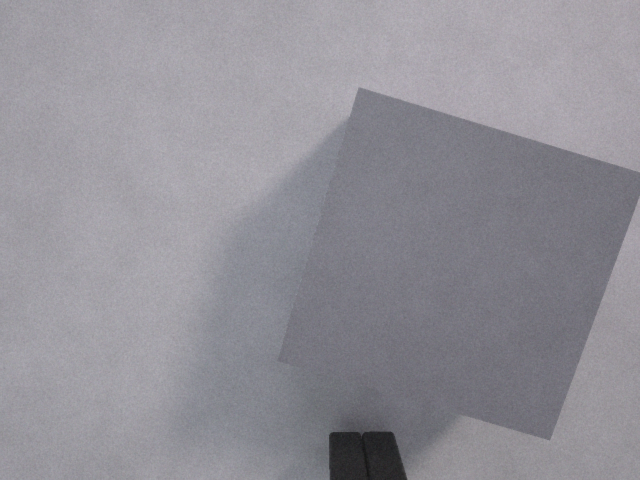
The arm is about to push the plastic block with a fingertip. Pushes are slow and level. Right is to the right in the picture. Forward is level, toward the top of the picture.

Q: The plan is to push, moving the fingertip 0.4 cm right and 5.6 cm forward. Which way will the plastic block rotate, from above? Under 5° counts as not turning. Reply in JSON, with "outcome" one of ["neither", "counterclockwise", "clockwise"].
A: {"outcome": "clockwise"}
